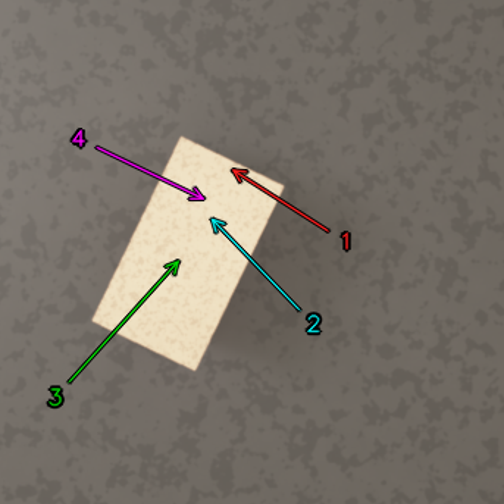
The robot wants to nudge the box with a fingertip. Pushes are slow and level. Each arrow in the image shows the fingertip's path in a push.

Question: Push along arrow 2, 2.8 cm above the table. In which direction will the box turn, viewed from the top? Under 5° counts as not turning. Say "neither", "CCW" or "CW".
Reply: CCW
